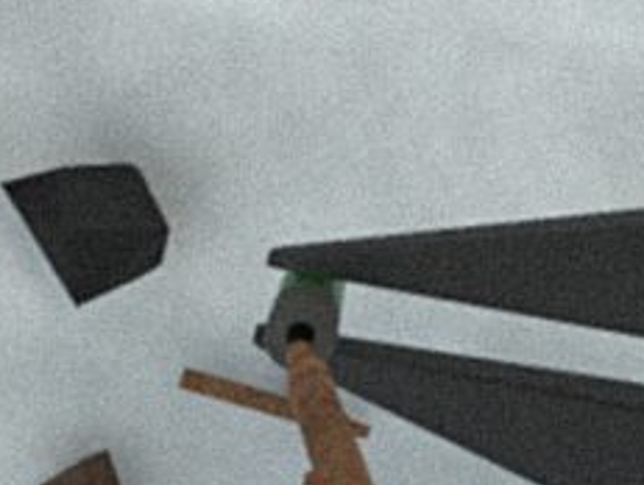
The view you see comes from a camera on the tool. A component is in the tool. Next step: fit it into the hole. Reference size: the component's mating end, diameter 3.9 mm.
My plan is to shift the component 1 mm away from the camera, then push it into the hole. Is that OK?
Not yet. That move goes the wrong way. Swing the component's tail end 16 deg left and 2 deg towards the camera, pivoting on its leading end. Move the component 1 mm towards the camera. Then slide it straight in.
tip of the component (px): (298, 353)
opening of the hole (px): (300, 336)
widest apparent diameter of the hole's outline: 29 px
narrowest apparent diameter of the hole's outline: 29 px
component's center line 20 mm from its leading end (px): (324, 427)
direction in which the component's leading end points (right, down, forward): [-0.27, -0.12, 0.96]
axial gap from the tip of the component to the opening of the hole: 3 mm
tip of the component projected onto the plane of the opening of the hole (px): (301, 344)
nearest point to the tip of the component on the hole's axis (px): (298, 344)
